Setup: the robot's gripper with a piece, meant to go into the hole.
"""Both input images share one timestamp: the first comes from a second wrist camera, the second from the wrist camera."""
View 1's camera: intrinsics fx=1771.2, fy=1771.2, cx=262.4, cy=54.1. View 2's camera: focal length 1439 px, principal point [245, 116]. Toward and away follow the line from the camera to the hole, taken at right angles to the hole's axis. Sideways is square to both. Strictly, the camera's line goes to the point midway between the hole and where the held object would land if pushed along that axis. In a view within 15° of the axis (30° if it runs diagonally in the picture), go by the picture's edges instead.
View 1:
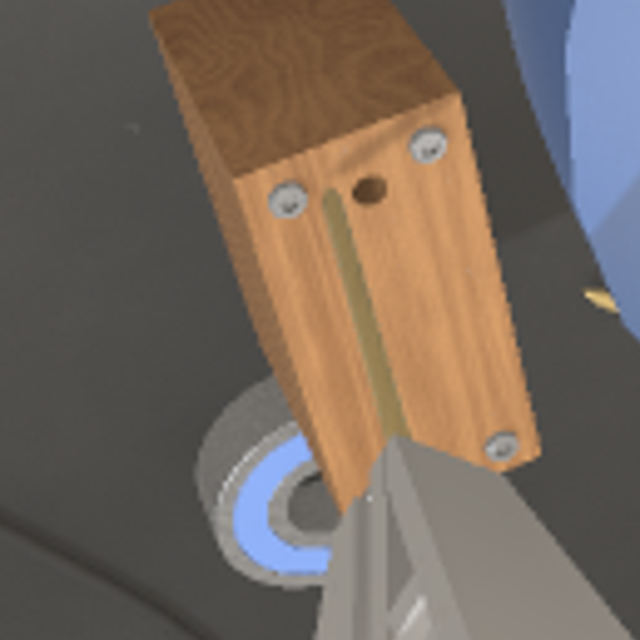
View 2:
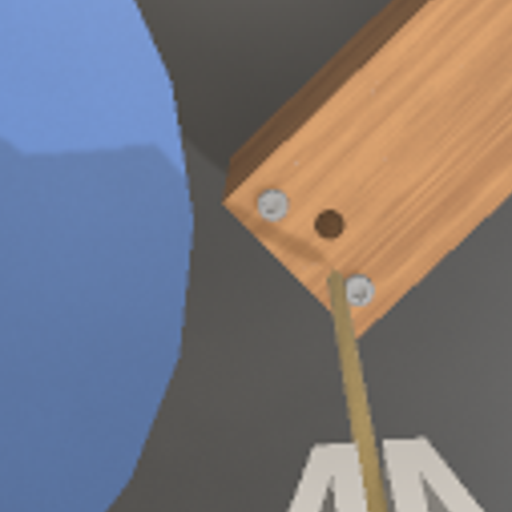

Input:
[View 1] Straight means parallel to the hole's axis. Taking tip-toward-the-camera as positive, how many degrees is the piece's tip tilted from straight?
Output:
-8 degrees
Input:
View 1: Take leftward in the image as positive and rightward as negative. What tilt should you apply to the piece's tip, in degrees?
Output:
8°
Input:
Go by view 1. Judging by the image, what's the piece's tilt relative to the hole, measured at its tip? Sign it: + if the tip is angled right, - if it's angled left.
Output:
8°
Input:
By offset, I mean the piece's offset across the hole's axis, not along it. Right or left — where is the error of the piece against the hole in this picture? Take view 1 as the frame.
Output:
Left
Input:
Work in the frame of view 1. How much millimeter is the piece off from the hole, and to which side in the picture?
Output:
4 mm to the left
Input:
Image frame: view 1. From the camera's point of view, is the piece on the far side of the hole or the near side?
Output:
The near side
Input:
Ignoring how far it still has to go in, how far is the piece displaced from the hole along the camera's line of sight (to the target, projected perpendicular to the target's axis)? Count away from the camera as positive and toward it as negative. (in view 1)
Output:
-5 mm
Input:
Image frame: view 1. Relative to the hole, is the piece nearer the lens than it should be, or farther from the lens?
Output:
Nearer
